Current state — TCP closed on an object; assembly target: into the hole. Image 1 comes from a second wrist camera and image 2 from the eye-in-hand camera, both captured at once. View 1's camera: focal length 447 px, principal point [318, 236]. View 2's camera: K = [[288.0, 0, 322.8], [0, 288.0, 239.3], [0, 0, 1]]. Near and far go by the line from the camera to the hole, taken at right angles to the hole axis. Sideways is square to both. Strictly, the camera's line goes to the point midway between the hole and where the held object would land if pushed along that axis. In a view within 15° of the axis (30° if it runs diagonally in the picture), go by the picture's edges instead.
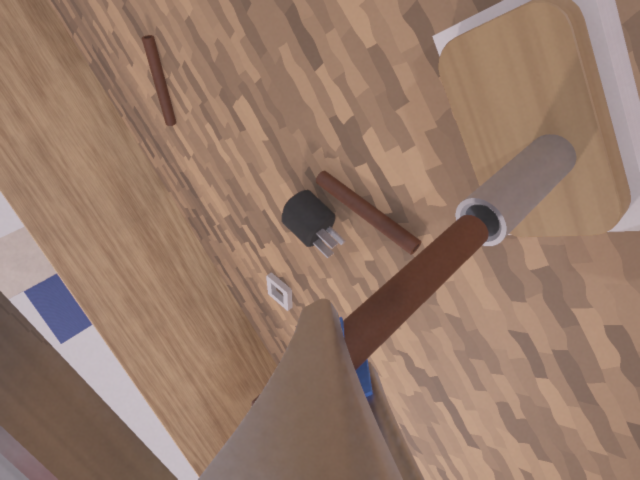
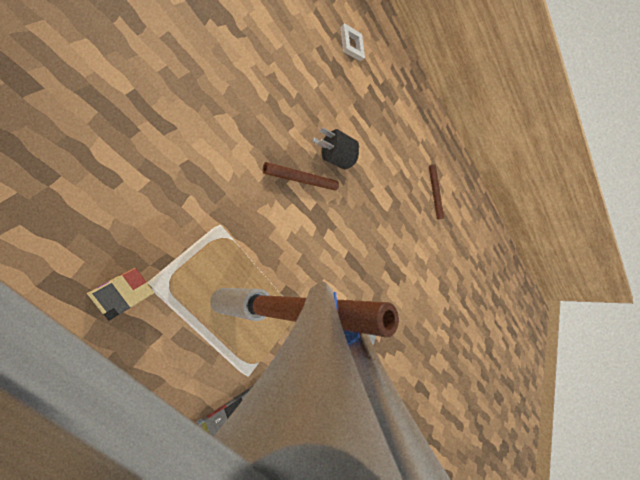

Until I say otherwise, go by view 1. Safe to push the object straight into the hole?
Yes. It's lined up and straight, so slide it straight in.
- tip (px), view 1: [472, 230]
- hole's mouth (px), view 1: [479, 222]
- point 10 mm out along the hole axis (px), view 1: [462, 238]
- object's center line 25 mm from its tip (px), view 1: [423, 275]
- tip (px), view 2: [262, 305]
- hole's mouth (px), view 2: [258, 304]
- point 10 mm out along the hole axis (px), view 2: [267, 305]
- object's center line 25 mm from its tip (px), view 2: [288, 308]
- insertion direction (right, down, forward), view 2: [-0.64, 0.12, 0.76]
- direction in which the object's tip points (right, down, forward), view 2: [-0.64, 0.12, 0.76]
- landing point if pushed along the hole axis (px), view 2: [258, 304]
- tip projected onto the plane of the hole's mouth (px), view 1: [480, 222]

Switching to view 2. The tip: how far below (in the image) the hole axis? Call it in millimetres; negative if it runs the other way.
0
